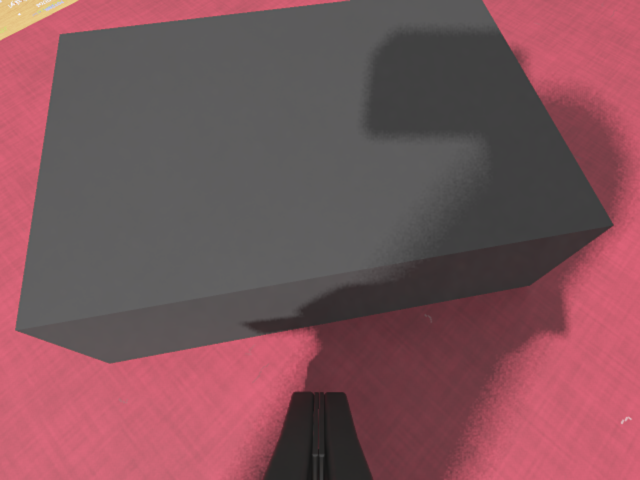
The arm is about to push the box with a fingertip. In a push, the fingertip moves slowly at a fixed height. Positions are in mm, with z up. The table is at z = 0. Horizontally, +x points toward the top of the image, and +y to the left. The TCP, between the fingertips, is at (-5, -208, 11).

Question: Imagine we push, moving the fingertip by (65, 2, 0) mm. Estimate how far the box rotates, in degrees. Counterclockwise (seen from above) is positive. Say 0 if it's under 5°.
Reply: 0
